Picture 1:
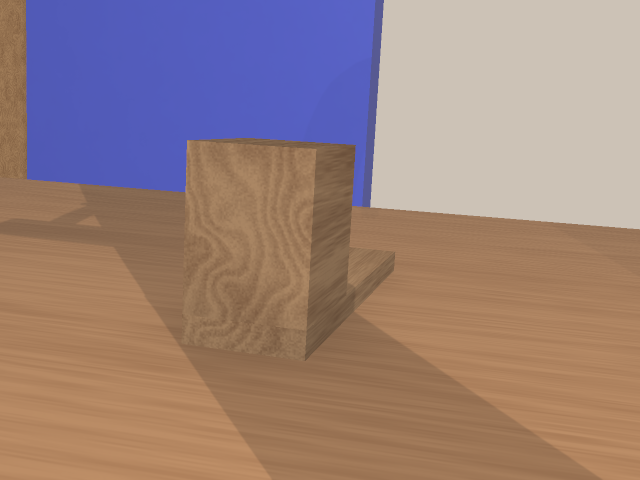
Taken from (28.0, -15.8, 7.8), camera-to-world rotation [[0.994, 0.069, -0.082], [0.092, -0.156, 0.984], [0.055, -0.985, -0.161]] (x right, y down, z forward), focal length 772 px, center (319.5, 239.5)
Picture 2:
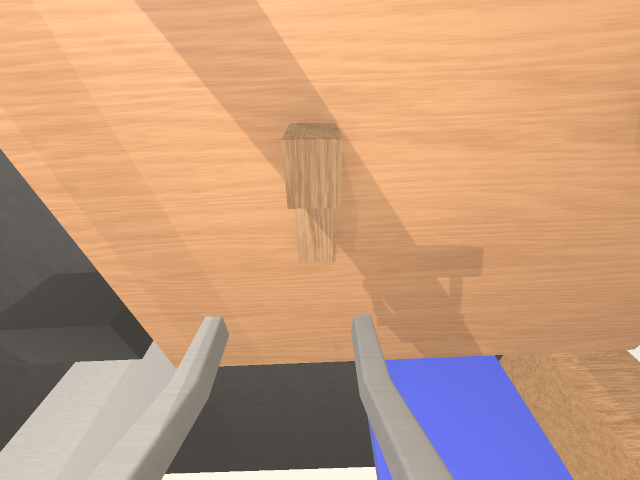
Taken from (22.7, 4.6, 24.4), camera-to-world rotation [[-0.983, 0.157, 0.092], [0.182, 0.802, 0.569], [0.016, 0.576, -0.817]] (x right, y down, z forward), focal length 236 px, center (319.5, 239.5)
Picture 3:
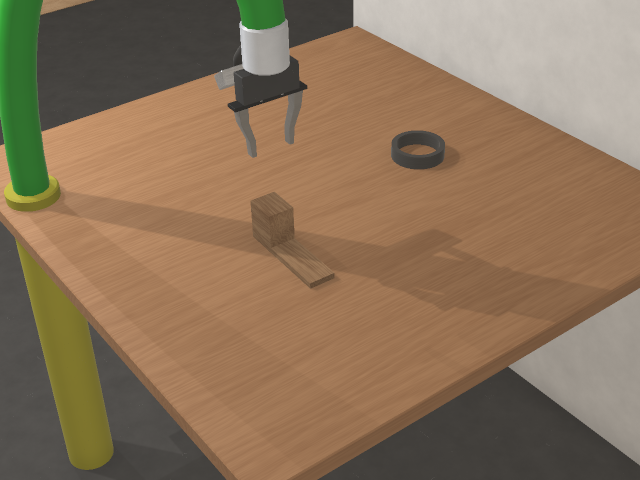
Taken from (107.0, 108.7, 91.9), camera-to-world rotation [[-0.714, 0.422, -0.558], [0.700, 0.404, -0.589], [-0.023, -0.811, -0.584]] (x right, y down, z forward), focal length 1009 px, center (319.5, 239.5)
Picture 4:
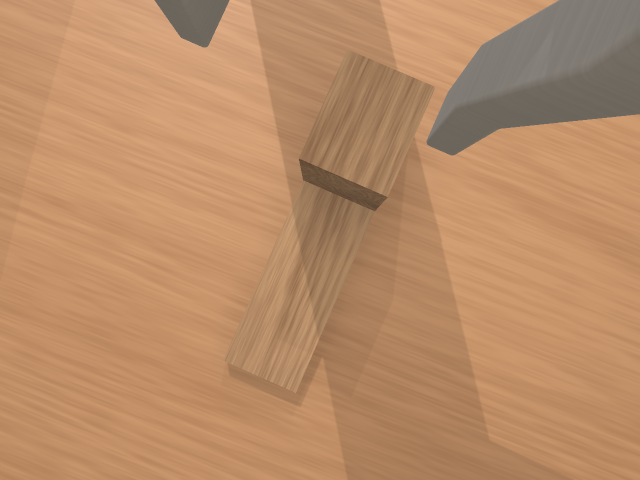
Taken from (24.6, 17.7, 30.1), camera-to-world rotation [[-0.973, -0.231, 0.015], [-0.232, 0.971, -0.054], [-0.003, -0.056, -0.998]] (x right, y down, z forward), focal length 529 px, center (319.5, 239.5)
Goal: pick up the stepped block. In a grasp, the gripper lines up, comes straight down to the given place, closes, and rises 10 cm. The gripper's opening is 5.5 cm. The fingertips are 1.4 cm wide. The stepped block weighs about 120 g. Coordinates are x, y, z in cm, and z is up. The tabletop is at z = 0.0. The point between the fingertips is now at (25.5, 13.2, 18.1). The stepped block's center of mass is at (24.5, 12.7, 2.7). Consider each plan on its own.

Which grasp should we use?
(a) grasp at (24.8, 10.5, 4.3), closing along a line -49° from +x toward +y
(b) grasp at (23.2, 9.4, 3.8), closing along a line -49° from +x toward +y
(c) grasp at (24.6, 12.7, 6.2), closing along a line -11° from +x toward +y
(c)
